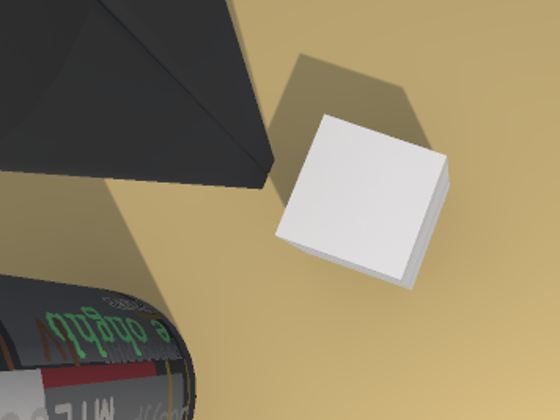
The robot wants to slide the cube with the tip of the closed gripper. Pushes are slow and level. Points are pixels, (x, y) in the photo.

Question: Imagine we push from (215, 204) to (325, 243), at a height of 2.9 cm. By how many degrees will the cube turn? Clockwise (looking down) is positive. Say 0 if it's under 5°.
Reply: -22
